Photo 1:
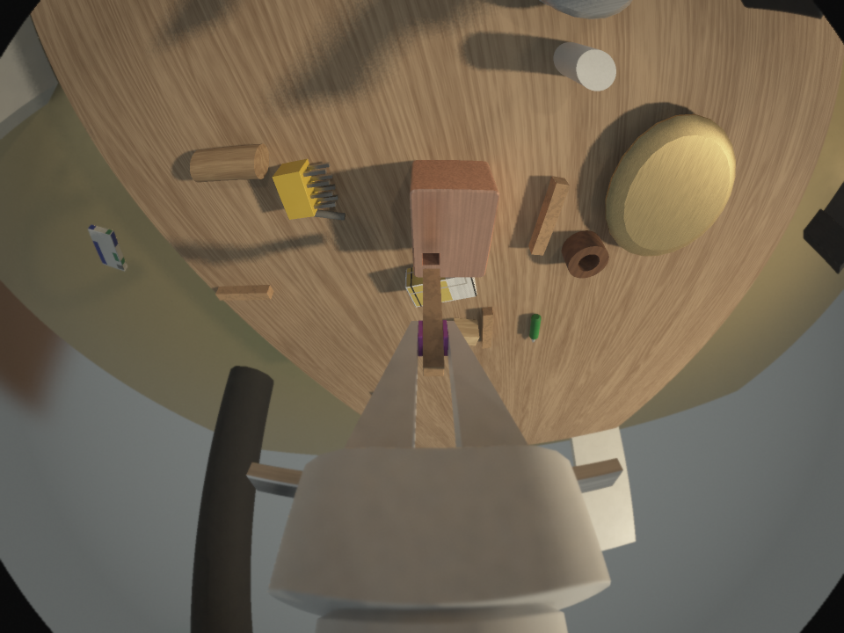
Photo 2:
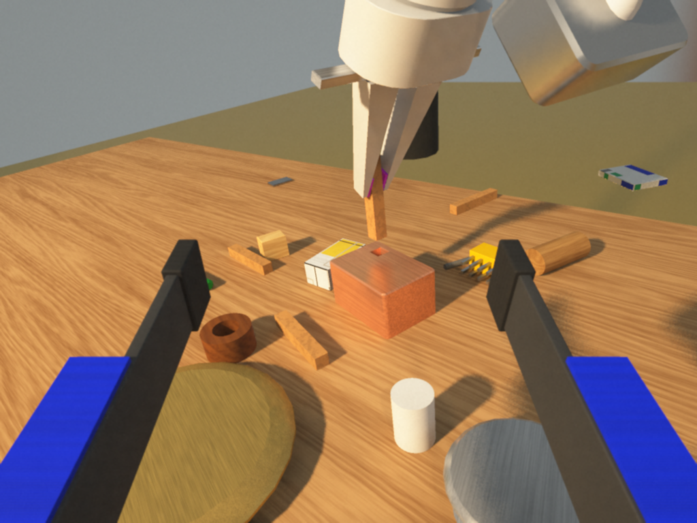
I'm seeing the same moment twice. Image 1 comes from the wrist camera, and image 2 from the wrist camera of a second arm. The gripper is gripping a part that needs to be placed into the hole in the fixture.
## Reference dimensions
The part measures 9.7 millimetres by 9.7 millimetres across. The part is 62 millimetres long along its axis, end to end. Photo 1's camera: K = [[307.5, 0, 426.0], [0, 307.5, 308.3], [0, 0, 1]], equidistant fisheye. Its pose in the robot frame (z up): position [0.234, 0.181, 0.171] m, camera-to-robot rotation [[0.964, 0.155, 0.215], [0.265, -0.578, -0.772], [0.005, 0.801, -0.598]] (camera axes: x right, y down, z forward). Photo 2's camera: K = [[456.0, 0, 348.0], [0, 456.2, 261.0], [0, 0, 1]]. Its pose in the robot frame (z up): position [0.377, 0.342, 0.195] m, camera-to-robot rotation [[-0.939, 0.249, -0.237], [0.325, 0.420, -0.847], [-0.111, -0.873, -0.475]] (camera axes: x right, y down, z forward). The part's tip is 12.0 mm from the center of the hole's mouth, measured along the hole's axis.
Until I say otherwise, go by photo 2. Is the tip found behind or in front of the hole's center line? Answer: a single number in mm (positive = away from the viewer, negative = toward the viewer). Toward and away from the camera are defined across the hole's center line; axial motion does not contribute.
0.1
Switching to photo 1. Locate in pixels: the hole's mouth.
(430, 259)
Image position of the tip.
(431, 274)
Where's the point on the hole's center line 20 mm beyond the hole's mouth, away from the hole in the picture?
(431, 284)
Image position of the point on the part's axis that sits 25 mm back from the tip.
(432, 308)
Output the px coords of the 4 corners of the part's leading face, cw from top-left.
(422, 268), (439, 268), (439, 279), (423, 279)
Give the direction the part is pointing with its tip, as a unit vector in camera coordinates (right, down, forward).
[-0.01, -0.80, 0.60]
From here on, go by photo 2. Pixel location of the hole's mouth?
(379, 251)
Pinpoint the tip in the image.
(377, 237)
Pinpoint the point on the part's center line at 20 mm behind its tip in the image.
(375, 212)
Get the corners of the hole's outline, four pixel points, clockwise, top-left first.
(369, 251), (380, 247), (388, 251), (378, 256)
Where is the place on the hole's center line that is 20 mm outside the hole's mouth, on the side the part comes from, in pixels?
(377, 227)
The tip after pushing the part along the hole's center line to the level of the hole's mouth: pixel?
(379, 251)
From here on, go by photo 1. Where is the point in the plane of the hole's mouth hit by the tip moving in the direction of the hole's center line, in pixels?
(430, 259)
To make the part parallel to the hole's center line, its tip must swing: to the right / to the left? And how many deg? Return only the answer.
0.2° right
